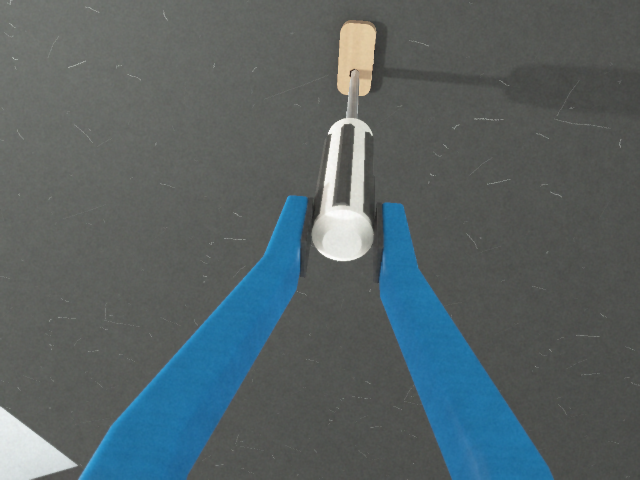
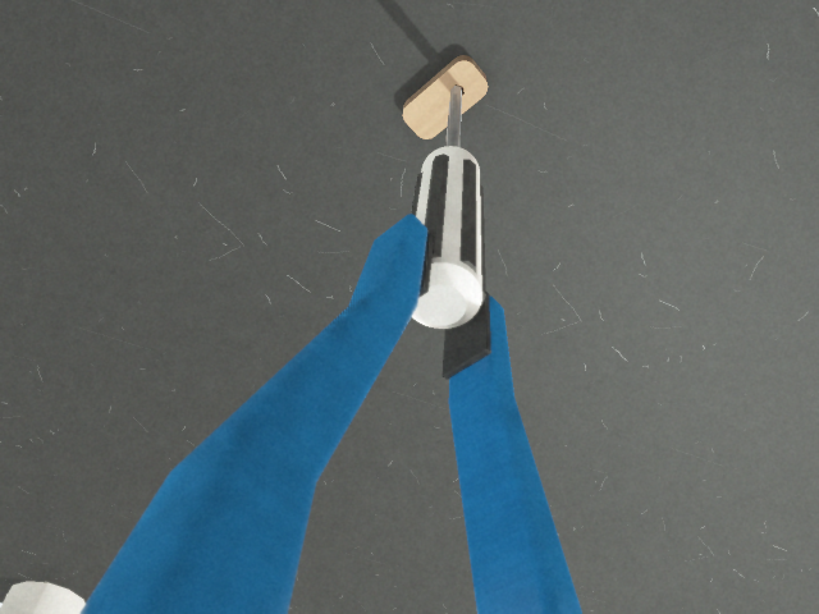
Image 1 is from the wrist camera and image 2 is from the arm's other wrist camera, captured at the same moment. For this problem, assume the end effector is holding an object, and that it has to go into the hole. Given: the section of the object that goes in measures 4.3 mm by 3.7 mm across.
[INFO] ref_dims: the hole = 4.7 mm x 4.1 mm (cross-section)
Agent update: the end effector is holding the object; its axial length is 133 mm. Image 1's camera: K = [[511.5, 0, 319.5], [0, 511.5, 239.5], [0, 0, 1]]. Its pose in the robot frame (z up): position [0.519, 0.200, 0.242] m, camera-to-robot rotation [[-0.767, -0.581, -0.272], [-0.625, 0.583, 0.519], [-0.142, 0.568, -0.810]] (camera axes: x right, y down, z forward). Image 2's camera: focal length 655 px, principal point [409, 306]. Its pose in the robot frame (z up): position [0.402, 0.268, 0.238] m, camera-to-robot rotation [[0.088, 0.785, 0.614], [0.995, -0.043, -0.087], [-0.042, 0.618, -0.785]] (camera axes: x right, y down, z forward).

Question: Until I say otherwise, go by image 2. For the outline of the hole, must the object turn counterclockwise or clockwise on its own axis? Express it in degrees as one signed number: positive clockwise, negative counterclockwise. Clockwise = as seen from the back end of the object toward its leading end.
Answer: 0
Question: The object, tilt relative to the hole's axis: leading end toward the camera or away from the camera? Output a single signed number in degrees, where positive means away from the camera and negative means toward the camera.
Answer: 3
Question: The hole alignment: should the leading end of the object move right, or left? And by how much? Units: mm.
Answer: right, 0.4 mm
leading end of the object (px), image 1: [355, 73]
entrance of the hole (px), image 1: [354, 74]
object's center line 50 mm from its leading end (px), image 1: [352, 115]
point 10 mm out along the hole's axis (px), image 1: [352, 80]
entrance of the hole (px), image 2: [457, 91]
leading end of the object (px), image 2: [456, 90]
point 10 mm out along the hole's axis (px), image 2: [458, 101]
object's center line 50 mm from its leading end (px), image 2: [452, 143]
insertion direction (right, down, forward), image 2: [0.04, -0.62, 0.78]
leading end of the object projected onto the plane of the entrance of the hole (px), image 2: [456, 90]
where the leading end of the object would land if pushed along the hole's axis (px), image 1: [355, 73]
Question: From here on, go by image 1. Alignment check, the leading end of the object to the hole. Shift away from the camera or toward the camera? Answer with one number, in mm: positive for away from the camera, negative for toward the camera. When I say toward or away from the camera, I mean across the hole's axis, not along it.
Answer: 0.2
